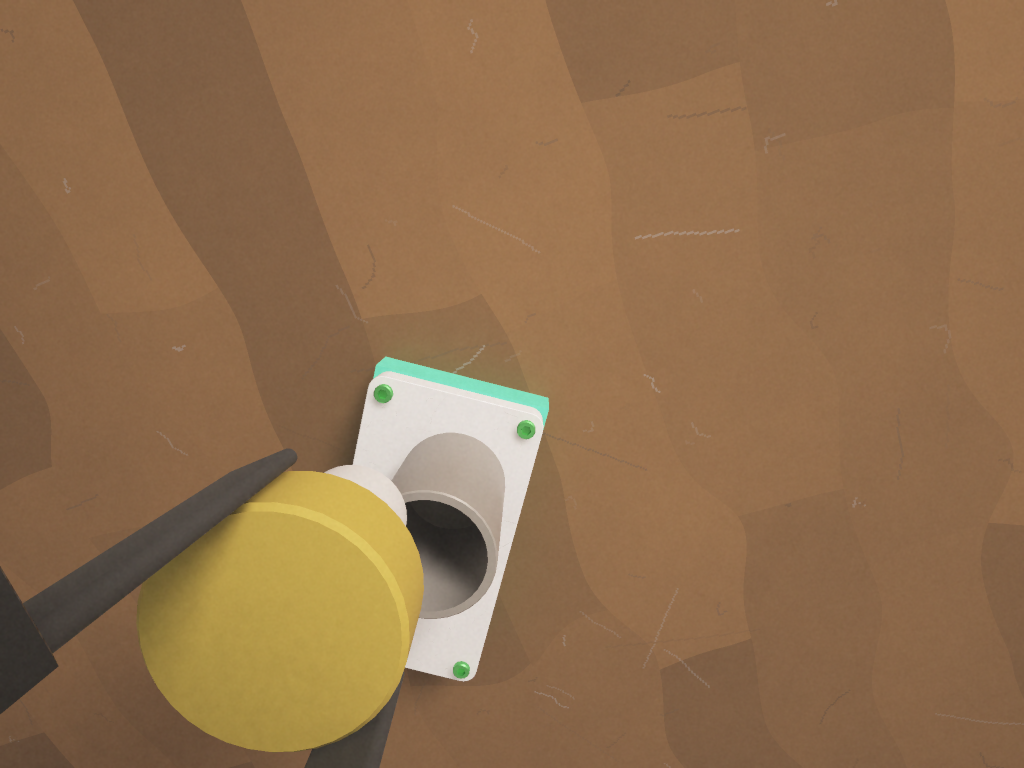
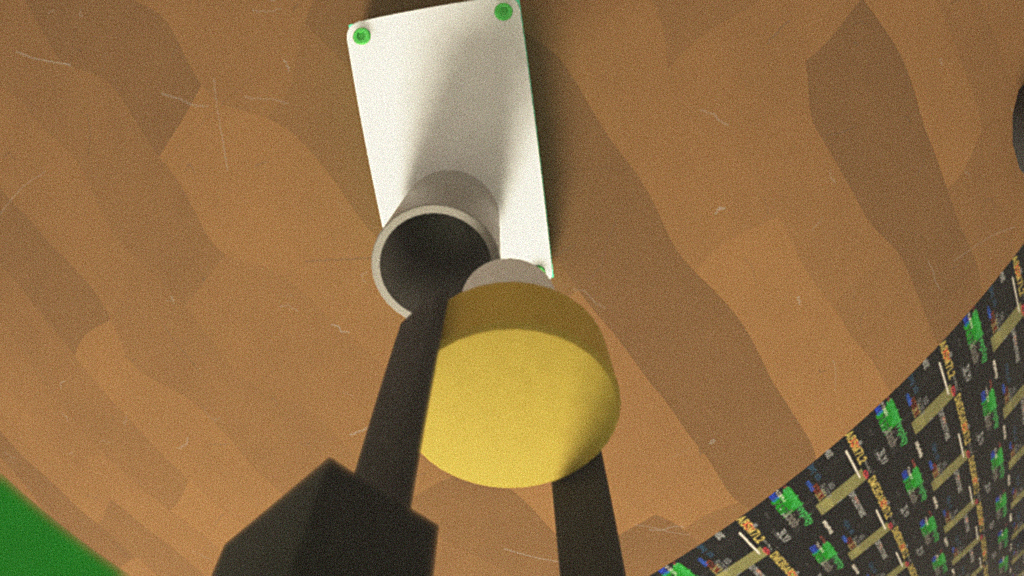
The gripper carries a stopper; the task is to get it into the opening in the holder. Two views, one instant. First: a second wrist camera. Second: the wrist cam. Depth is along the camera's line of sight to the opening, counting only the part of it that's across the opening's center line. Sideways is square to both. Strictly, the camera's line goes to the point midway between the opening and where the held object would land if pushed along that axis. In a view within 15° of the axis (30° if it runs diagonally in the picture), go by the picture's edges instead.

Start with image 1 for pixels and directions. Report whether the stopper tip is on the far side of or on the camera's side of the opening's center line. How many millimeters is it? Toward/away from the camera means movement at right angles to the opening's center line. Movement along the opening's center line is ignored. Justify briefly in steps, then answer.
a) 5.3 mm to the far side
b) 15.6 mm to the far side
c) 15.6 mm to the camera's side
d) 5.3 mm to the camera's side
Image 1: tip at (354, 515), opening at (426, 557)
Image 2: tip at (508, 301), opening at (435, 268)
Let g be the gap along the axis, d the offset away from image 1's camera, and s the offset to the right in image 1
s ≈ -20.2 mm
In image 1 it looks -3.5 mm out along the axis: 0.52 g + 0.85 d + 0.11 s = -3.5
In image 2 it looks 3.1 mm out along the axis: 0.38 g - 0.9 d + 0.2 s = 3.1
Solving: g = 6.2 mm, d = -5.3 mm
Answer: d
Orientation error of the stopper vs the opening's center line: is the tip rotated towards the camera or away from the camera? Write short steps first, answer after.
Tip at (354, 515)
30 mm back along its center line: (308, 581)
If it were straight, that would be at (302, 589)
The difference has a component of 9.6 px towards the camera
At about 4.87 px/mm, that's 9.6 / 4.87 = 2.0 mm
Its rear end leans asin(2.0 / 30) = 4° that way, so its tip points away from the camera
Answer: away
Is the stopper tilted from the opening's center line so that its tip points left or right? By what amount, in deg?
1 deg left
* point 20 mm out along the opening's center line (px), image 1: (409, 605)
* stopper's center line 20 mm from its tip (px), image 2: (509, 343)
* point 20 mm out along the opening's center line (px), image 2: (426, 299)
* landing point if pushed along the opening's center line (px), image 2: (508, 291)
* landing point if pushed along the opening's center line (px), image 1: (362, 504)
